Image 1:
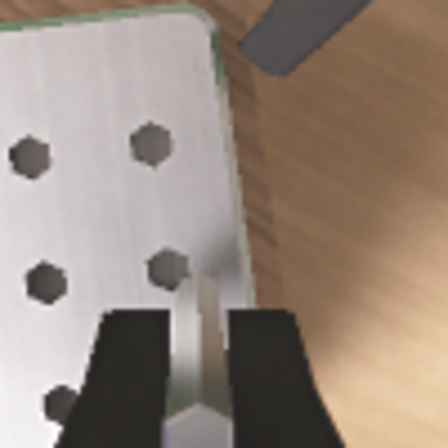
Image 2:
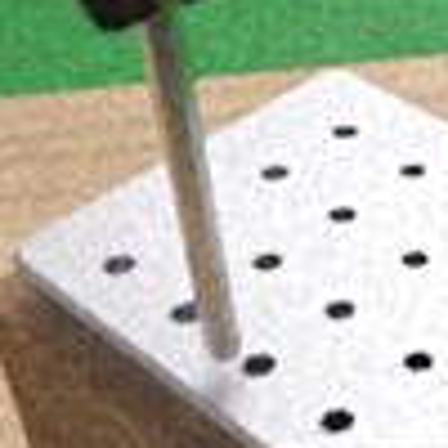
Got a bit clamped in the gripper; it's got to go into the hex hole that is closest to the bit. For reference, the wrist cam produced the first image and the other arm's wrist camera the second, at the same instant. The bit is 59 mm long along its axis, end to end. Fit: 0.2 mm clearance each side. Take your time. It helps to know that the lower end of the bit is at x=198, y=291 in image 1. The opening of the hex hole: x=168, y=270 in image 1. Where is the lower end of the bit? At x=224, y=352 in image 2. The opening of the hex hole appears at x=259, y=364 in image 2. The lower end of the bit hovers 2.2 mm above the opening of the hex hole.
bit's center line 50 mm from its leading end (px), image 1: x=198, y=404
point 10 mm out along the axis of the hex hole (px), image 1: x=165, y=283
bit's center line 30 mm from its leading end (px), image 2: x=174, y=101
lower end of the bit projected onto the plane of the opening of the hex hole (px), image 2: x=227, y=368
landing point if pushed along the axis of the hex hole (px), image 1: x=198, y=288
